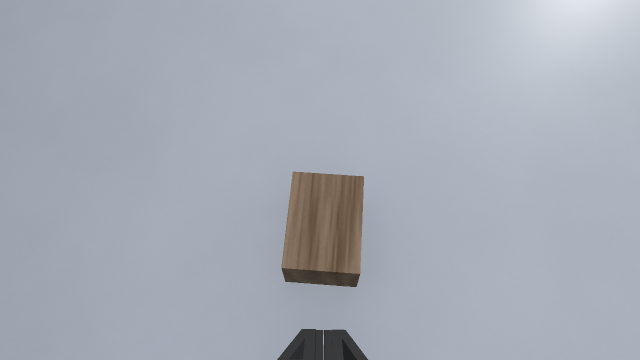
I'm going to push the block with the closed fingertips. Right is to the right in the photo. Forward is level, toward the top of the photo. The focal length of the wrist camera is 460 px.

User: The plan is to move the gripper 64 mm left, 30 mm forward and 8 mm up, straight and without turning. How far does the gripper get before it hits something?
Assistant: All the way

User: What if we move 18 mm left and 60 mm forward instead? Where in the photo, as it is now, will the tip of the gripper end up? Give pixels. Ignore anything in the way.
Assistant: (275, 174)
